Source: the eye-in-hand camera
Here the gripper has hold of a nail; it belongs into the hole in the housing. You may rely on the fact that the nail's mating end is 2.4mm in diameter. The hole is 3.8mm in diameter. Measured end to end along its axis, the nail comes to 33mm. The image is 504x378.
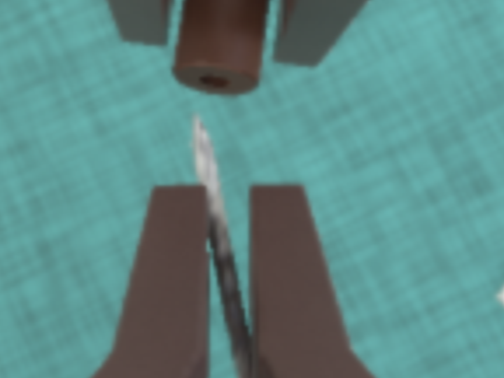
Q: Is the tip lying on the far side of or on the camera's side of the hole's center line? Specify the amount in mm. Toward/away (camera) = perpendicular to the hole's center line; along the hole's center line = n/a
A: Camera's side, 4.4 mm
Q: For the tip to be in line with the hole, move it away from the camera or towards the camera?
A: Away
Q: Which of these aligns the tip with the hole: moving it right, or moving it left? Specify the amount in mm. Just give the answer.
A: Right, 1.7 mm
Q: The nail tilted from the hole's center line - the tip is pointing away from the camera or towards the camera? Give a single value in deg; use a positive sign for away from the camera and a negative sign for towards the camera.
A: +2
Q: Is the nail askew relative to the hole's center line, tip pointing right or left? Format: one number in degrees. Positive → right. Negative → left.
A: -18
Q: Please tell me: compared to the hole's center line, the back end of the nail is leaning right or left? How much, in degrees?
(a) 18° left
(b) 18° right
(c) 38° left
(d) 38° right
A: b
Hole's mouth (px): x=214, y=81
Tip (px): x=195, y=114
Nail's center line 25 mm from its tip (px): x=237, y=332
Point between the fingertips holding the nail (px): x=228, y=246
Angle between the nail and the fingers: 48°
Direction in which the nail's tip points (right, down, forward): [-0.19, -0.91, 0.37]
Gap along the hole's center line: 5.8 mm
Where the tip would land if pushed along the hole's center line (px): x=202, y=67
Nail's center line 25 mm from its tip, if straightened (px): x=163, y=335
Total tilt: 18°
